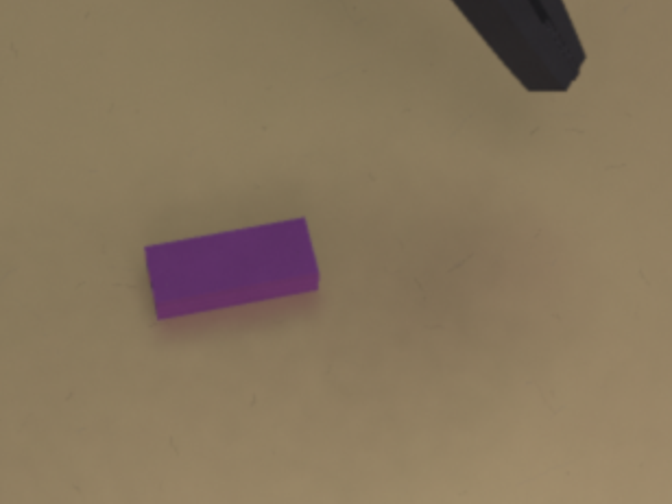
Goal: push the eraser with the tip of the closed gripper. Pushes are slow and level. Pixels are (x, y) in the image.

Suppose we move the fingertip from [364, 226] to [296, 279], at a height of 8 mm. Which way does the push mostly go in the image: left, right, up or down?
left

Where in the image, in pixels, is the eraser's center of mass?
[231, 268]

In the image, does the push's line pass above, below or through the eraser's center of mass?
Below it

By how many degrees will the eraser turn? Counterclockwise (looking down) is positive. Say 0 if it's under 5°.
-19
